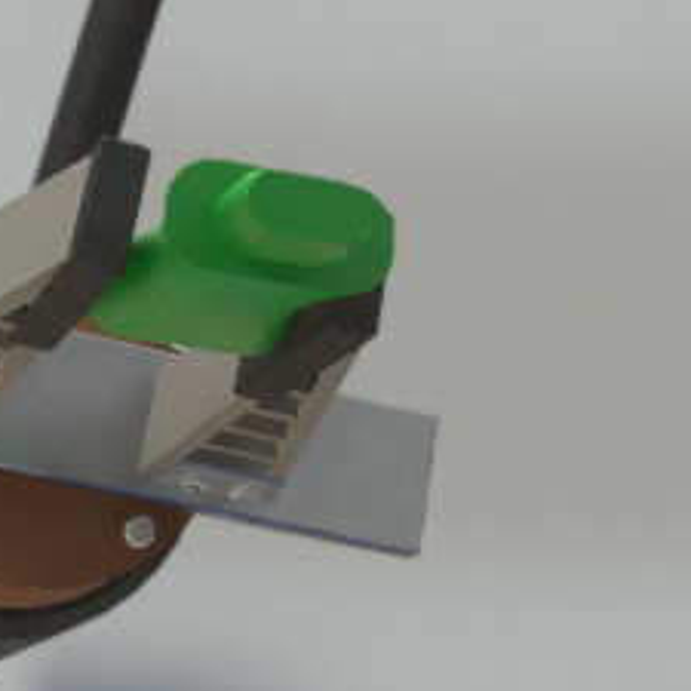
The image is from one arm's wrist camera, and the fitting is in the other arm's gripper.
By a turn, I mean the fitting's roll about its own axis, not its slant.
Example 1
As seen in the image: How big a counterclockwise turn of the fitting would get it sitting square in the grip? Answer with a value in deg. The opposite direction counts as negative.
-5
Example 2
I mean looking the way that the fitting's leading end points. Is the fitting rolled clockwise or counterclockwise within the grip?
clockwise
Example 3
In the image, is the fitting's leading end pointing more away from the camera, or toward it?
toward
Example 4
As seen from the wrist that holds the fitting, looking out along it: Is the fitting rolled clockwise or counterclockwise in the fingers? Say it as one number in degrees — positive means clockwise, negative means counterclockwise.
5
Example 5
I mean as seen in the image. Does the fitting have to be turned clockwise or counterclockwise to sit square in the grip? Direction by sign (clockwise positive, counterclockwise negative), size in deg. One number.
5
